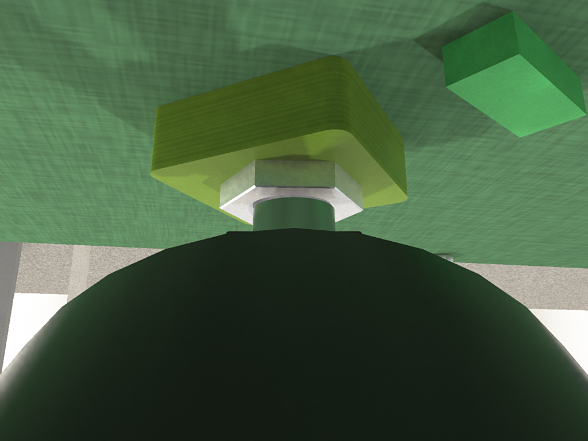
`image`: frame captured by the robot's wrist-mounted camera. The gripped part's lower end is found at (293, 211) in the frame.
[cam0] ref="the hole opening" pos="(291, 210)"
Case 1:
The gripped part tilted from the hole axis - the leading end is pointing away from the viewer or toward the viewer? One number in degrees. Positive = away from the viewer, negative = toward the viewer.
0.0

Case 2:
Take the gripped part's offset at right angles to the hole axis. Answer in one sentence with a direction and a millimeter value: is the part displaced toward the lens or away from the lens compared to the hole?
It is displaced 12 mm toward the lens.

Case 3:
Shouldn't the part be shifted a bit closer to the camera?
No
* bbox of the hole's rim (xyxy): [252, 196, 331, 222]
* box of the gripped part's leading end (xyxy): [253, 197, 334, 223]
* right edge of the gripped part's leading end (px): (334, 211)
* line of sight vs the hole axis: 71.0°
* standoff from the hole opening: 0.005 m
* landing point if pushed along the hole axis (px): (293, 195)
